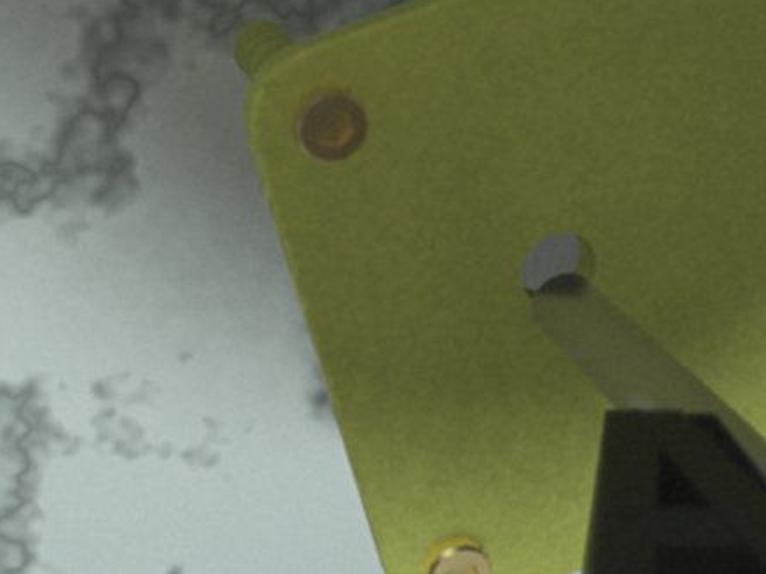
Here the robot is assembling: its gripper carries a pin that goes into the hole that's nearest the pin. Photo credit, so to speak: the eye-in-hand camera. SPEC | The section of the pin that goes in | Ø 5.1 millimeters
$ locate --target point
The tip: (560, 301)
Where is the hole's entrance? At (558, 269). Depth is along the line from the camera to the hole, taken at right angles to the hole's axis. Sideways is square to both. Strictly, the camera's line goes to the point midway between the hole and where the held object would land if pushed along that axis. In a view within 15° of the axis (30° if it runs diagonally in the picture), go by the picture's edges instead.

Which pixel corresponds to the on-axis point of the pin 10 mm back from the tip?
(621, 360)
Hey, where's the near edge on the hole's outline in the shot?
(533, 245)
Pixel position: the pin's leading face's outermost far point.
(577, 316)
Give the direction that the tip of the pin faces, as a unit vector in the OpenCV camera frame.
[-0.12, -0.35, 0.93]
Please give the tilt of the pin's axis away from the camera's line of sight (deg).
35
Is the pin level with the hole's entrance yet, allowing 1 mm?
Yes
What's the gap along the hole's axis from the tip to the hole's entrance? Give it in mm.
0.1 mm
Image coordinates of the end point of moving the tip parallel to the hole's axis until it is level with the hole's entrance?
(560, 300)
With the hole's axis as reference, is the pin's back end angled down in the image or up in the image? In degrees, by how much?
0°
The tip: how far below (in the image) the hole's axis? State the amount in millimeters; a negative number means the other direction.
1.6
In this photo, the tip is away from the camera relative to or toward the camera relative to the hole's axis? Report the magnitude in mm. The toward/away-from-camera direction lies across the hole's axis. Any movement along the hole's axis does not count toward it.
2.1 mm away
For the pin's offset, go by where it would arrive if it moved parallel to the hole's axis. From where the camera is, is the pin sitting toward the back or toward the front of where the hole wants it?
back
